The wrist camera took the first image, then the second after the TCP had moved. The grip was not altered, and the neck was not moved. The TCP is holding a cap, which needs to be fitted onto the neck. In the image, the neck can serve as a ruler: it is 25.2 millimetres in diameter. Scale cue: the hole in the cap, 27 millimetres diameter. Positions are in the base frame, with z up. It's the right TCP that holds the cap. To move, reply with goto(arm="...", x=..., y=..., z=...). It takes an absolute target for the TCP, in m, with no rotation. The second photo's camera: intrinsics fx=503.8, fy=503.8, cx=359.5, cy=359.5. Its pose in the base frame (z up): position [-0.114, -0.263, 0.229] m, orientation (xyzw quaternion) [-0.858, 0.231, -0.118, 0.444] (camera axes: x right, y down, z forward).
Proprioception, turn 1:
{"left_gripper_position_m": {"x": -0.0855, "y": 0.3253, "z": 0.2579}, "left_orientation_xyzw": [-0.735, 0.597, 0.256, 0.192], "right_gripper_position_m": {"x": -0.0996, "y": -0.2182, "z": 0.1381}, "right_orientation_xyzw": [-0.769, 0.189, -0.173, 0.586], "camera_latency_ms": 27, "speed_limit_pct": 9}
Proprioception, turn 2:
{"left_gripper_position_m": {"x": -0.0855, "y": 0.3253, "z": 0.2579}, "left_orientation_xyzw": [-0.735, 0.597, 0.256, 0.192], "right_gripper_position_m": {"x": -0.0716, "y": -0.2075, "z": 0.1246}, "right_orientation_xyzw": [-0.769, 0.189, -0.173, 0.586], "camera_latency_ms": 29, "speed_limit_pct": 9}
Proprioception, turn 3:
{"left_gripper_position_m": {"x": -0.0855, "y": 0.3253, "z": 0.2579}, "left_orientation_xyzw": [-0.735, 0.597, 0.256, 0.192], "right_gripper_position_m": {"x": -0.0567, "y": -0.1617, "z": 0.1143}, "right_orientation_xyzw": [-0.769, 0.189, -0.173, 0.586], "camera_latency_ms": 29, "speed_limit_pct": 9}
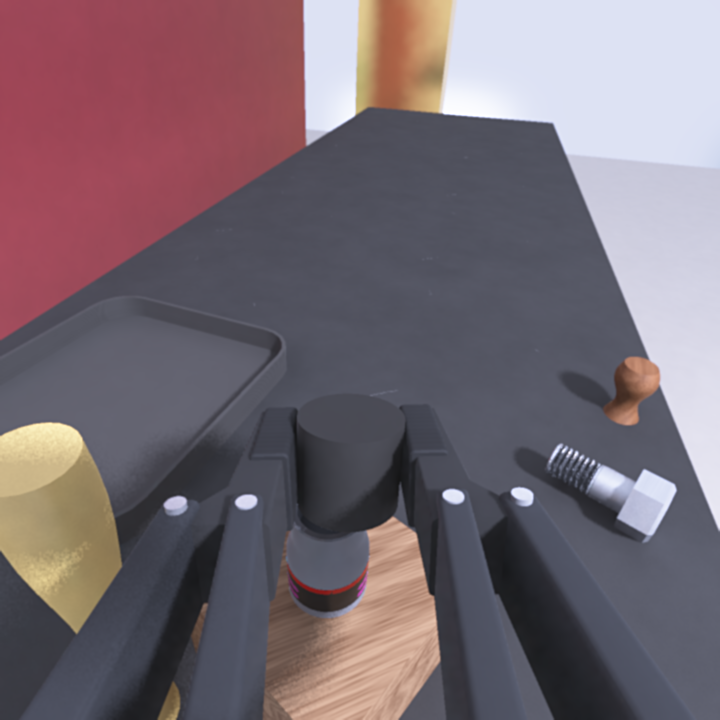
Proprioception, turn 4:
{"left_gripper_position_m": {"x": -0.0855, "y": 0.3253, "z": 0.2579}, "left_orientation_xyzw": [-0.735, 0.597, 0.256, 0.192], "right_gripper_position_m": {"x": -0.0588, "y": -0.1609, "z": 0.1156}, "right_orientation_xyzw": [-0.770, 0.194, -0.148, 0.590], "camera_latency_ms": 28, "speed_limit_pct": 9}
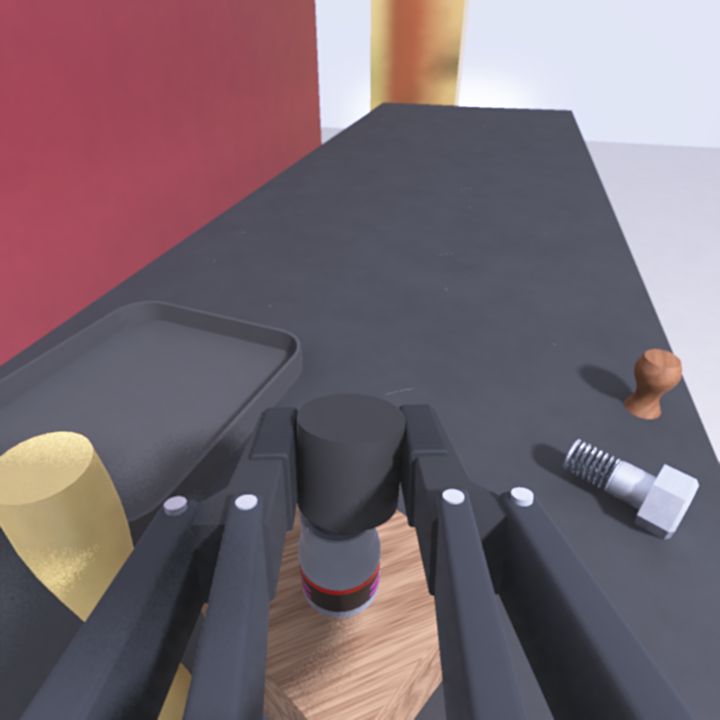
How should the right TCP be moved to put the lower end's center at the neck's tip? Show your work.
Now at {"x": -0.0588, "y": -0.1609, "z": 0.1156}
Move by {"x": -0.0004, "y": 0.0063, "z": -0.0115}
x: -0.0588 - 0.0004 = -0.0592
y: -0.1609 + 0.0063 = -0.1546
z: 0.1156 - 0.0115 = 0.1041
So: goto(arm="right", x=-0.0592, y=-0.1546, z=0.1041)
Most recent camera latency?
28 ms
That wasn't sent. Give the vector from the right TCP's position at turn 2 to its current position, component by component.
{"x": 0.0128, "y": 0.0466, "z": -0.0090}
